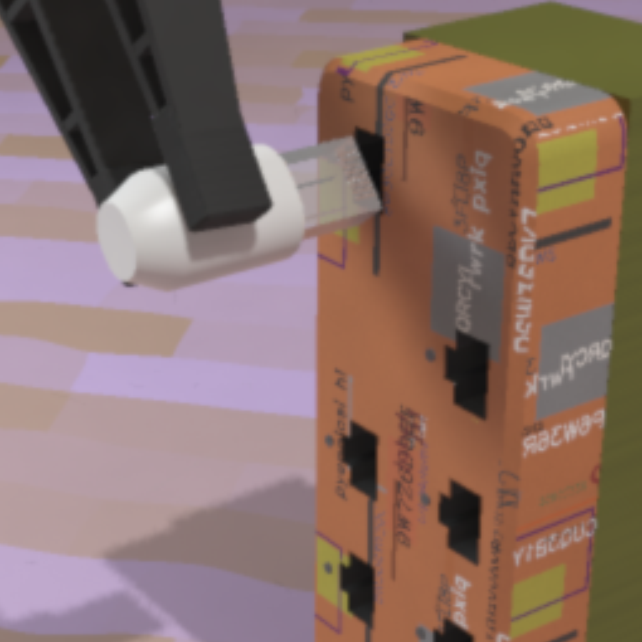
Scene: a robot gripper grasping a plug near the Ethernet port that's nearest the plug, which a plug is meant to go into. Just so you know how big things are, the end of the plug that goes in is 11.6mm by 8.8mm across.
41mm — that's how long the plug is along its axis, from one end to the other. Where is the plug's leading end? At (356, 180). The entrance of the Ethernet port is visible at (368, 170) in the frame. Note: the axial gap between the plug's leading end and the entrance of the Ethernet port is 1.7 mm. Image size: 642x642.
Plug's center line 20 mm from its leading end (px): (244, 209)
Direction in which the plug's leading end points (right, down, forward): [0.86, -0.25, 0.45]
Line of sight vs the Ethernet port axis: 53 deg
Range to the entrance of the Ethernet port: 25.5 cm
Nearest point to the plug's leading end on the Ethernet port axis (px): (359, 173)
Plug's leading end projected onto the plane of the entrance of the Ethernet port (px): (365, 178)
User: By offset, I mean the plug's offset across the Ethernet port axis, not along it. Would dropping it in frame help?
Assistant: No
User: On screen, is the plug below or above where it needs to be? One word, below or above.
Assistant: below
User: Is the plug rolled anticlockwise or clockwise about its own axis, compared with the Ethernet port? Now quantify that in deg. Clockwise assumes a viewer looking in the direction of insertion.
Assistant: 39 deg anticlockwise
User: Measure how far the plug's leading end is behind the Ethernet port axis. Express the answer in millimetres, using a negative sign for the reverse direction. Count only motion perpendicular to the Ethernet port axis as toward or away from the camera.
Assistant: 1.1
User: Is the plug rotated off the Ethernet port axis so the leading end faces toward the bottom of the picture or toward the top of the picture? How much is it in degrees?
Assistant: 0 deg
